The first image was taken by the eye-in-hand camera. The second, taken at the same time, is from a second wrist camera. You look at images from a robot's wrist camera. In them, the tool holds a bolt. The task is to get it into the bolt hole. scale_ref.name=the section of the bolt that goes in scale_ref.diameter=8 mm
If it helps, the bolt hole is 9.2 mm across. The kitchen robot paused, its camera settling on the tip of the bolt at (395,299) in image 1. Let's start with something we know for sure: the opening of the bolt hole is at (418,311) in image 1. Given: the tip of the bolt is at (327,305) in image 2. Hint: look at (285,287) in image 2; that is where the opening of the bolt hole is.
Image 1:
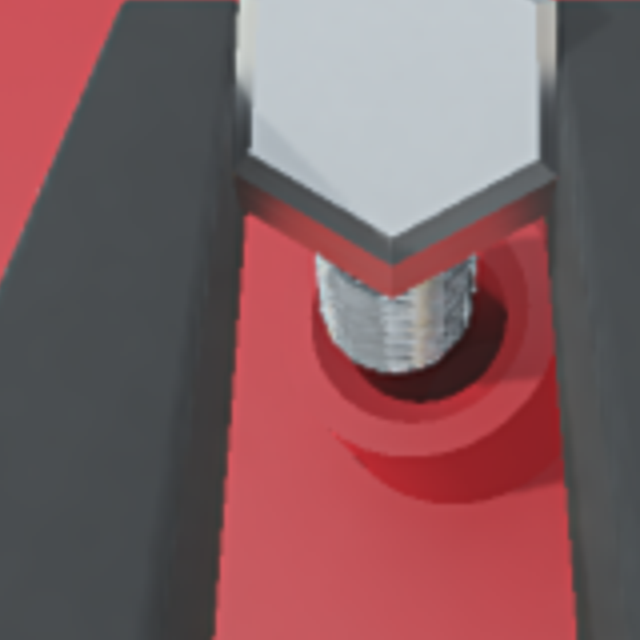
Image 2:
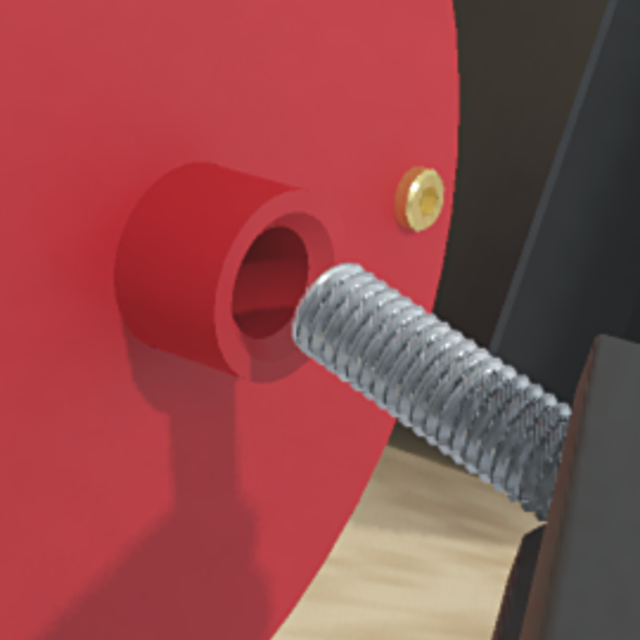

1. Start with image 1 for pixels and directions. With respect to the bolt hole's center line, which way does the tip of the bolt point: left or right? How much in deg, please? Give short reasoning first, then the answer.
Tip at (395,299)
30 mm back along its center line: (395,114)
If it were straight, that would be at (217,64)
The difference has a component of 173.9 px right
At about 23.73 px/mm, that's 173.9 / 23.73 = 7.3 mm
Its tail end leans asin(7.3 / 30) = 14° that way, so its tip points left
=> left, 14°

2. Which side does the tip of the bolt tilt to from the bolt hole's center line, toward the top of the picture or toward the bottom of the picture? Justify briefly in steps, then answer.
Tip at (395,299)
30 mm back along its center line: (395,114)
If it were straight, that would be at (217,64)
The difference has a component of 58.2 px toward the bottom of the picture
At about 22.55 px/mm, that's 58.2 / 22.55 = 2.6 mm
Its tail end leans asin(2.6 / 30) = 5° that way, so its tip points toward the top of the picture
=> up

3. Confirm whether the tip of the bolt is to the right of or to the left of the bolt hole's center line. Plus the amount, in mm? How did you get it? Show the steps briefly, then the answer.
Tip at (395,299), bolt hole at (418,311)
Gap along the axis ≈ 4.9 mm
Pushed straight in, it lands at (417,328)
Its miss has a component of 1.2 px left
Scale that way ≈ 17.94 px/mm
Offset = 1.2 / 17.94 = 0.1 mm
=> left, 0.1 mm

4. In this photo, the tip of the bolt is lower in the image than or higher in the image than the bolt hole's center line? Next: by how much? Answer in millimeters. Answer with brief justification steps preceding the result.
Tip at (395,299), bolt hole at (418,311)
Gap along the axis ≈ 4.9 mm
Pushed straight in, it lands at (417,328)
Its miss has a component of 16.5 px toward the bottom of the picture
Scale that way ≈ 17.88 px/mm
Offset = 16.5 / 17.88 = 0.9 mm
=> lower, 0.9 mm
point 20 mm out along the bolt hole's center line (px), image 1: (318,176)
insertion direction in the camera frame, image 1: [0.25, 0.50, 0.83]
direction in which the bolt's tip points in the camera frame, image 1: [0.00, 0.44, 0.90]
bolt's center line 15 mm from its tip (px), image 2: (473,407)
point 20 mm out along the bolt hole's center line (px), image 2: (500,354)
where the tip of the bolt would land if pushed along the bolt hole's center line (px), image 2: (277,290)

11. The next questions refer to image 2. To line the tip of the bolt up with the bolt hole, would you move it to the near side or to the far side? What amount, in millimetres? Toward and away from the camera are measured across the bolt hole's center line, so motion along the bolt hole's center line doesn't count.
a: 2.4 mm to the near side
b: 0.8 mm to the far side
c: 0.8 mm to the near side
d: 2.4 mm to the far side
b

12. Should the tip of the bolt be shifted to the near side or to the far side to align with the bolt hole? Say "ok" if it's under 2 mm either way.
ok
